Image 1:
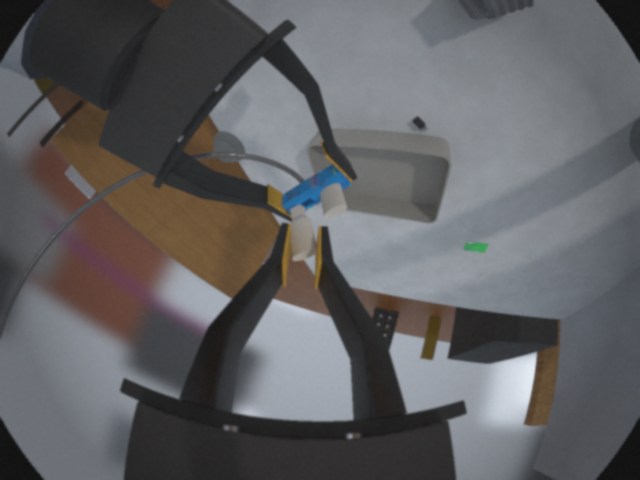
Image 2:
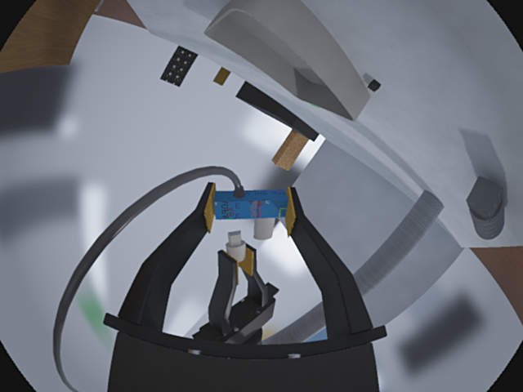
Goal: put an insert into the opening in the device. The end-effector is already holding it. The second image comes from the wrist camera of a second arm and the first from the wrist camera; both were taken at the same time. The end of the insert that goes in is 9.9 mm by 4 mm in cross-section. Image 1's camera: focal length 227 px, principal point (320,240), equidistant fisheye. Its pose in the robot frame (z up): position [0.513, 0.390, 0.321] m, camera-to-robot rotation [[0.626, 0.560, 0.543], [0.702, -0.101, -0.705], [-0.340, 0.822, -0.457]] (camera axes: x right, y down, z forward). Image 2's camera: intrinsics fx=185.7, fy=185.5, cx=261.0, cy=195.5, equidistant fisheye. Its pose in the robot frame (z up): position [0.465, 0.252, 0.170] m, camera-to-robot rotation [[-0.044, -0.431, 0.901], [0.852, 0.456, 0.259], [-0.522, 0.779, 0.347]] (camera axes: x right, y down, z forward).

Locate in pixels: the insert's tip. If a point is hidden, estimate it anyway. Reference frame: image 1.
(296,208)

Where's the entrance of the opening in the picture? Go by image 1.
(307,203)

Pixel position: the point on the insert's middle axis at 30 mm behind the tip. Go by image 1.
(303,247)

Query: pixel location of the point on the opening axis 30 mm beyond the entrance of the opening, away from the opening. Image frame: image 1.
(310,234)

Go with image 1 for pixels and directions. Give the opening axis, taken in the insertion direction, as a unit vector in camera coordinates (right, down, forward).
[-0.09, -0.73, 0.68]

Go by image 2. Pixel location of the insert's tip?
(234,233)

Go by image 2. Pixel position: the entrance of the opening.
(239,214)

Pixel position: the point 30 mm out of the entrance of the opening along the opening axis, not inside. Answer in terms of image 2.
(239,244)

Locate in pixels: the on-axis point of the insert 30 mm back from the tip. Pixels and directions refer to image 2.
(236,255)

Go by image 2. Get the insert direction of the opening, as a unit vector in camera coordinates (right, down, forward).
[0.06, -0.86, -0.51]

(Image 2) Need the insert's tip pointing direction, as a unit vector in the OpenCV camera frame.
[0.06, -0.76, -0.64]

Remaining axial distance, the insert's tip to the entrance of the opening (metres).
0.0104 m

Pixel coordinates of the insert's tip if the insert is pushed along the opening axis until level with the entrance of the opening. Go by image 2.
(234,221)

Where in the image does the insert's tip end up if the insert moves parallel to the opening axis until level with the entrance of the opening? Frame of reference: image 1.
(296,198)

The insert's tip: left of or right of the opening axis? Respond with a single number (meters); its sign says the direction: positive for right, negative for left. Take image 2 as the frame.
-0.0035

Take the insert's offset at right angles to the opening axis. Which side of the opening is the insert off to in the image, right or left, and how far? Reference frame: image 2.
Left, 3.5 mm

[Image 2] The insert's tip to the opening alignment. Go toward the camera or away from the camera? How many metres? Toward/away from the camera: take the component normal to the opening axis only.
away, 0.0078 m

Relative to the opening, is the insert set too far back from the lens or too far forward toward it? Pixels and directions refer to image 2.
Too far forward toward the lens, 7.8 mm.

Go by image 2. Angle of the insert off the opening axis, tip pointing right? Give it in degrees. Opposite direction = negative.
-1

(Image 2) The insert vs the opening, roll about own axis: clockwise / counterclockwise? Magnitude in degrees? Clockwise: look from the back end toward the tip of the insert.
clockwise, 9°

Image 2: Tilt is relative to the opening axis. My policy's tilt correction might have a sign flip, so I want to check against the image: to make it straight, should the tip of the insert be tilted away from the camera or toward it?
The tip should be tilted away from the camera.

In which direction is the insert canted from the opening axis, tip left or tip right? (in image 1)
left
